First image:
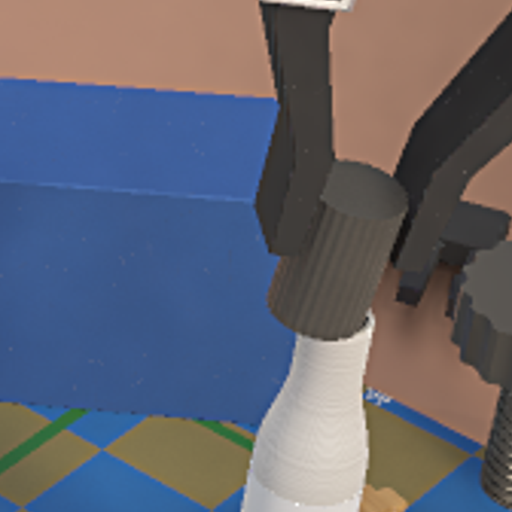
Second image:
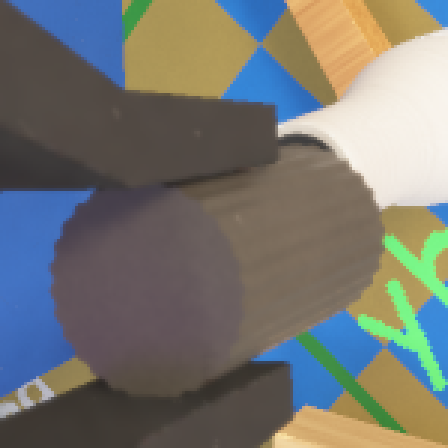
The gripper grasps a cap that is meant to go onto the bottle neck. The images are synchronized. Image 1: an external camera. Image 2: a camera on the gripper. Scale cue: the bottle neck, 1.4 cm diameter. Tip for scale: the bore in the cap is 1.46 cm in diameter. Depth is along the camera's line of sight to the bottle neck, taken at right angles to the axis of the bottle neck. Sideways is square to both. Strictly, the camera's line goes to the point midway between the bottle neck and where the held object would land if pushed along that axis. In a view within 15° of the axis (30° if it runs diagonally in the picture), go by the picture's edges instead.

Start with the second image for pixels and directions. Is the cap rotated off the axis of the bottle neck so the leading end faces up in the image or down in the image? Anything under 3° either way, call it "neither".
Down

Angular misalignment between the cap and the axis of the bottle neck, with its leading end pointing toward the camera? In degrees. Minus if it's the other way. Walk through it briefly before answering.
Leading end at [303, 231]
30 mm back along its center line: [146, 290]
If it were straight, that would be at [134, 327]
The difference has a component of 25.9 px toward the camera
At about 9.14 px/mm, that's 25.9 / 9.14 = 2.8 mm
Its tail end leans asin(2.8 / 30) = 5° that way, so its leading end points away from the camera
So: -5

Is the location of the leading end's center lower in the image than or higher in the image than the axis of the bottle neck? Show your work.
Leading end at [303, 231], bottle neck at [302, 184]
Gap along the axis ≈ 1.3 mm
Pushed straight on, it lands at [309, 228]
Its miss has a component of 42.6 px down in the image
Scale that way ≈ 9.07 px/mm
Offset = 42.6 / 9.07 = 4.7 mm
So: Lower
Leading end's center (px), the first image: [314, 310]
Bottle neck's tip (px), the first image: [338, 314]
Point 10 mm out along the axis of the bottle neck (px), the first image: [346, 273]
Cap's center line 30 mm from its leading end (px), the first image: [358, 190]
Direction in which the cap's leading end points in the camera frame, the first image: [-0.11, 0.79, 0.60]
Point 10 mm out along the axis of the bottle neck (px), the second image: [254, 207]
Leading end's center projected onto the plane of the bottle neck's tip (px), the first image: [313, 315]
